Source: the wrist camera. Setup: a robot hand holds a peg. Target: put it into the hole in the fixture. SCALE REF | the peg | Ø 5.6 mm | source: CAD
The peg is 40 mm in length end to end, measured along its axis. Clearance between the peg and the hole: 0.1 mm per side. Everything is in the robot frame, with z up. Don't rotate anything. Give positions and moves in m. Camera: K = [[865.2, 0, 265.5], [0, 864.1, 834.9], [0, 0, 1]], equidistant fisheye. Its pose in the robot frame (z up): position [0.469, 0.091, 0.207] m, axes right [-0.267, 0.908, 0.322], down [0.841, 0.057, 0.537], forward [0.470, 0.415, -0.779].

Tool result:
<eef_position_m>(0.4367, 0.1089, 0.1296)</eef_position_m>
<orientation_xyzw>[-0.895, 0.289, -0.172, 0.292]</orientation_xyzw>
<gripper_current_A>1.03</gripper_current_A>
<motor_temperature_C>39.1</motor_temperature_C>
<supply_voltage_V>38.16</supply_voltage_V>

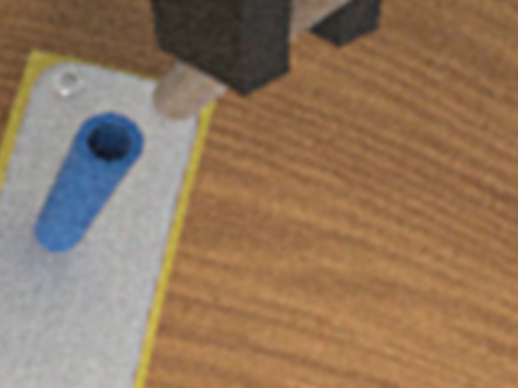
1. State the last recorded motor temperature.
39.1 C
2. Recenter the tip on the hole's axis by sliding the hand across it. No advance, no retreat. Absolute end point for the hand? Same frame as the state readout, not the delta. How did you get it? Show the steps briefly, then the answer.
Now at (0.4367, 0.1089, 0.1296)
Move by (0.0001, -0.0039, 0.0000)
x: 0.4367 + 0.0001 = 0.4368
y: 0.1089 - 0.0039 = 0.1050
z: 0.1296 + 0.0000 = 0.1296
Answer: (0.4368, 0.1050, 0.1296)
